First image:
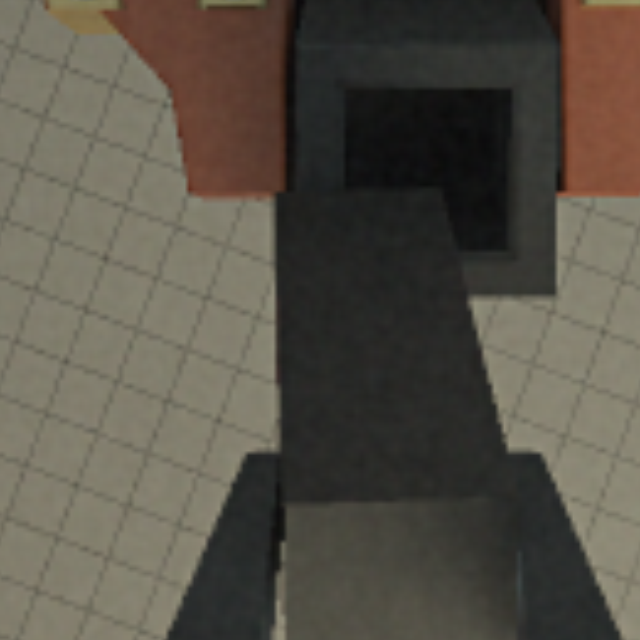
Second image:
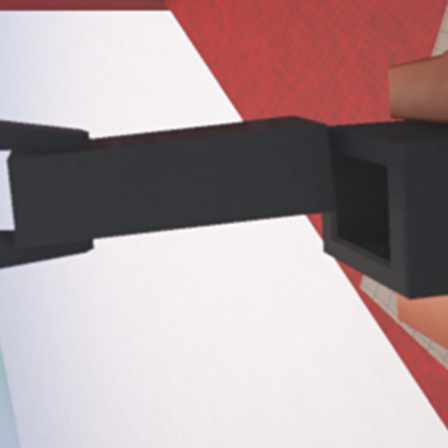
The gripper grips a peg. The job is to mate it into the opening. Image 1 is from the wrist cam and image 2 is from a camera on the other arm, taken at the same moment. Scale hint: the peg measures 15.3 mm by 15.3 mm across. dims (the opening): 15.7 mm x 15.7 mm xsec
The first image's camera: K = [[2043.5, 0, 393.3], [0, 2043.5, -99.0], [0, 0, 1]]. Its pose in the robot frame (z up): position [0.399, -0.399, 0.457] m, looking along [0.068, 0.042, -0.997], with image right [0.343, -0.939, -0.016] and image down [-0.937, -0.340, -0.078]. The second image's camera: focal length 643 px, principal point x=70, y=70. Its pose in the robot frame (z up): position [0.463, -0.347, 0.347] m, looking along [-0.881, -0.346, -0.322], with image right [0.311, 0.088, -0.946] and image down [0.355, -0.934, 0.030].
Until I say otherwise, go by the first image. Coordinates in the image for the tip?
x=357, y=268
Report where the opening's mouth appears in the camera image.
x=427, y=172
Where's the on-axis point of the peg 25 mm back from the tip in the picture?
x=374, y=393
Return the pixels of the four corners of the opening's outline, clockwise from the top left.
x=343, y=90, x=511, y=89, x=511, y=254, x=344, y=255
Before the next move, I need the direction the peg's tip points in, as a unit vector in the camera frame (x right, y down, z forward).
[-0.07, -0.23, 0.97]
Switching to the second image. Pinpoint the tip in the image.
x=313, y=160
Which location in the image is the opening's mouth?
x=357, y=204
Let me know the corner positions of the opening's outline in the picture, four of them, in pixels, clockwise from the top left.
x=330, y=152, x=384, y=166, x=387, y=263, x=333, y=236
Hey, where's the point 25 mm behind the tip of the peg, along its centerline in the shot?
x=178, y=175
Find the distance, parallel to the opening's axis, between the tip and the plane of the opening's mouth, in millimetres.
3.2 mm
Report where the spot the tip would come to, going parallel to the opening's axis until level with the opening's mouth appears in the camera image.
x=329, y=159
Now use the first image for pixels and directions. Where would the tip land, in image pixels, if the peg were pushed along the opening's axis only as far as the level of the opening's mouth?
x=358, y=258
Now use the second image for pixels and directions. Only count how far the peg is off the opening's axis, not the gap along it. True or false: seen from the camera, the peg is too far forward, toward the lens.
False
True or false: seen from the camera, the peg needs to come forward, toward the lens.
True
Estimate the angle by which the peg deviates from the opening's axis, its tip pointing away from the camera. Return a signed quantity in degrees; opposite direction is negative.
-8
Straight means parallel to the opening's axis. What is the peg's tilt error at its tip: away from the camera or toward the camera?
The tip is off by 8° toward the camera.
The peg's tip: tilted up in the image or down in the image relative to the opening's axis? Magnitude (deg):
2° up
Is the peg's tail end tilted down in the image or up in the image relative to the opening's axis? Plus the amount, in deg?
2° down
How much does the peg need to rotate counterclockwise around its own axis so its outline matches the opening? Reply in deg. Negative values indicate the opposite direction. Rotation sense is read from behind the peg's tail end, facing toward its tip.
0
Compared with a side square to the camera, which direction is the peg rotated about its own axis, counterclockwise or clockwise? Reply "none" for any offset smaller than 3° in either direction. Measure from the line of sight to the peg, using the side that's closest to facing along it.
clockwise
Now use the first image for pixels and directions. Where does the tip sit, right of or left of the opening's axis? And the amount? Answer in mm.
6.5 mm left
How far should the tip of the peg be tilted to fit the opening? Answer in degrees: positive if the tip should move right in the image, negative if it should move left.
+3°
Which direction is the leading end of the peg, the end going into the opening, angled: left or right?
left
